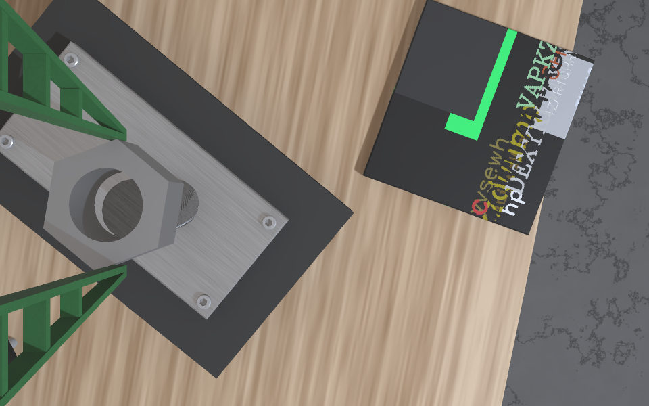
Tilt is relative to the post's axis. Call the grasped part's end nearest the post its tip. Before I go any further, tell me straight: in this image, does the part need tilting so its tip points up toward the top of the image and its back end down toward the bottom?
Yes
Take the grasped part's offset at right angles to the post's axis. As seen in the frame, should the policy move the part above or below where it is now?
Below
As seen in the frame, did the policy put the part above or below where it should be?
Above
